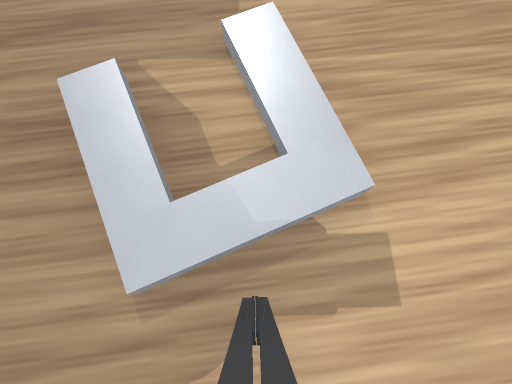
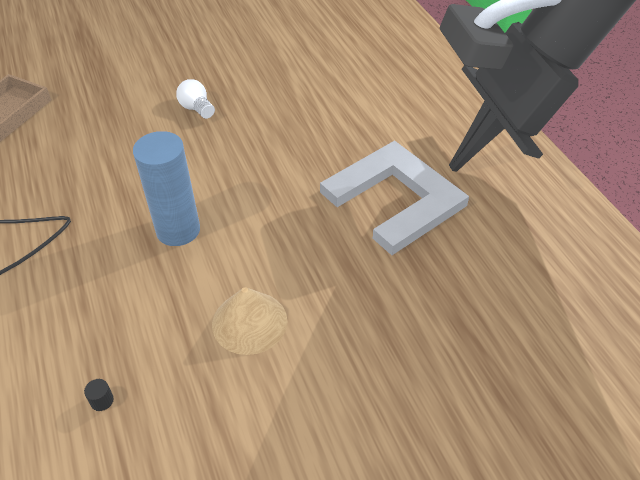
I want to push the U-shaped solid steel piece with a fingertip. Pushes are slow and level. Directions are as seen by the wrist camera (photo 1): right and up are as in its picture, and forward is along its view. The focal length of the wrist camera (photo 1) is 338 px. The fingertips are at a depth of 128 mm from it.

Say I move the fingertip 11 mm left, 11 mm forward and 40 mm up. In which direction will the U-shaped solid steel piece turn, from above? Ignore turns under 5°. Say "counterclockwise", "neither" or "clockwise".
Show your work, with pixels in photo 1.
The push goes from (255, 302) to (228, 197).
In photo 1, it goes mostly up.
The center of mass is at (217, 150).
The push's line passes through the center of mass.
Pushing up, through the center of mass, slides it with almost no turn.
Answer: neither
